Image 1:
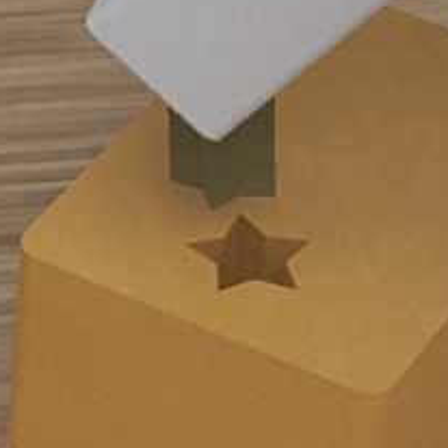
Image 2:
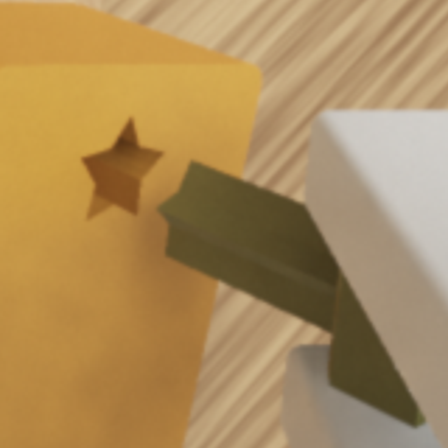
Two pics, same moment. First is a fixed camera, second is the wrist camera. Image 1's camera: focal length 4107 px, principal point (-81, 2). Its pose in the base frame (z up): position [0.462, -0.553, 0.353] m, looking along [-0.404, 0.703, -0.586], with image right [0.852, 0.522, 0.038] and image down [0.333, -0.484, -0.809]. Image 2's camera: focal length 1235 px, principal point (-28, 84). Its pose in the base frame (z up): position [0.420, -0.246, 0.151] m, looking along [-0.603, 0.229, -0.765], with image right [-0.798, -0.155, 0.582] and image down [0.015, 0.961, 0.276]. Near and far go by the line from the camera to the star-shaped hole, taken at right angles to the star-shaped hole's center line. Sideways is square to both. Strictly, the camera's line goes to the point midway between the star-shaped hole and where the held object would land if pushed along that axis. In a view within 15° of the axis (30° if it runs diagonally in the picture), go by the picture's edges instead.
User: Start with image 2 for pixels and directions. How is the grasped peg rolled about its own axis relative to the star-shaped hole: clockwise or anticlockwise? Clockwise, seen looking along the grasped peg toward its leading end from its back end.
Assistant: Anticlockwise
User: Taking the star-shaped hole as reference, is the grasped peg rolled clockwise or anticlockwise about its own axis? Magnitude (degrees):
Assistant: 11.7° anticlockwise
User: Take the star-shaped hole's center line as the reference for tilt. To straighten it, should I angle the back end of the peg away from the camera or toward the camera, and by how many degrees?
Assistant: Toward the camera, 5.6 degrees
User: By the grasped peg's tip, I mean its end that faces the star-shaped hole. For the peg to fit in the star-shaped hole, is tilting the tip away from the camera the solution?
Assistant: Yes
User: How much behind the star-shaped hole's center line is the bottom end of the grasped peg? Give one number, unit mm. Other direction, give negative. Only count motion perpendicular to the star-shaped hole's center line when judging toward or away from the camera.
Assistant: +5.4
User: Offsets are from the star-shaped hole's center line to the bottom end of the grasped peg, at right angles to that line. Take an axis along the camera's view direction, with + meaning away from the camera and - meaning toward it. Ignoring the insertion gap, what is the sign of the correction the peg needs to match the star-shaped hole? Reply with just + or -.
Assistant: -
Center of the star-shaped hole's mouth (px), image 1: (249, 255)
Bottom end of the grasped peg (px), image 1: (227, 178)
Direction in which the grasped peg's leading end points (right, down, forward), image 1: [0.06, 0.84, 0.54]
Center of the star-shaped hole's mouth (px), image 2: (120, 172)
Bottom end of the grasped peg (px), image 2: (187, 207)
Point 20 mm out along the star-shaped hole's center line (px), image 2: (233, 228)
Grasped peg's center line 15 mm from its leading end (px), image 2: (284, 249)
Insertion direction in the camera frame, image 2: [-0.58, -0.28, 0.76]
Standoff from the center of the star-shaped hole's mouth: 8.1 mm
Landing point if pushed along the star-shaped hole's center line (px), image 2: (144, 186)
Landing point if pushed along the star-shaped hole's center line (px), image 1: (222, 231)
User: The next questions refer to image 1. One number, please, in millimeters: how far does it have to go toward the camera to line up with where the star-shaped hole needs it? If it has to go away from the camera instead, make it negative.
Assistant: +4.0 mm
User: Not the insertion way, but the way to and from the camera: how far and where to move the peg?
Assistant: 4.0 mm closer to the camera
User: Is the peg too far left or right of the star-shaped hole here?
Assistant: left
